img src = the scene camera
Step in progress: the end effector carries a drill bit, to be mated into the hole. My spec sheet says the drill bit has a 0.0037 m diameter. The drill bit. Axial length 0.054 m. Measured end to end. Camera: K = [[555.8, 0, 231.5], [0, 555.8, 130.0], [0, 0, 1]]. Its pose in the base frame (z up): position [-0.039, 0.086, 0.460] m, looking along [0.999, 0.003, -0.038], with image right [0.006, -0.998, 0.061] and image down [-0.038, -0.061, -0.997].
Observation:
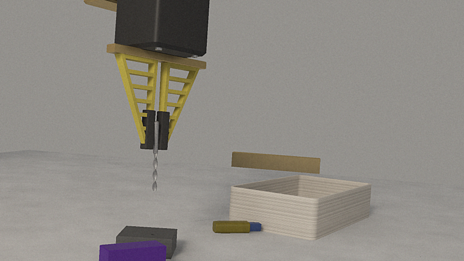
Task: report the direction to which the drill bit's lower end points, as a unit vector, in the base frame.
[0.18, 0.00, -0.98]

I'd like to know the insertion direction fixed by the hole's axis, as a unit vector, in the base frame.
[0.00, 0.00, -1.00]
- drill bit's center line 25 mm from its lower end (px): [155, 158]

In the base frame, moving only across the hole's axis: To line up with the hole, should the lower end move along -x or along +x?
+x
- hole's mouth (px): [154, 234]
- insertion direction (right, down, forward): [-0.06, 1.00, 0.04]
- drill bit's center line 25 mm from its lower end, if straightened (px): [156, 157]

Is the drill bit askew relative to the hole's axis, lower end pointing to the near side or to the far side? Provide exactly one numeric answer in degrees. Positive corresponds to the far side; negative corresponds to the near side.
10

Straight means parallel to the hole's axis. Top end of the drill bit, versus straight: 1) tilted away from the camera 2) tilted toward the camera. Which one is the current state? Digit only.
2
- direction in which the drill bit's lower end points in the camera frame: [-0.06, 0.97, 0.22]
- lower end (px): [154, 190]
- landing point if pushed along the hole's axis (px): [151, 237]

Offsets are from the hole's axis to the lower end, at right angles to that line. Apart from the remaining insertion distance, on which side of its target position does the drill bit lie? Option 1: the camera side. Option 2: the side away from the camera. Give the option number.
1
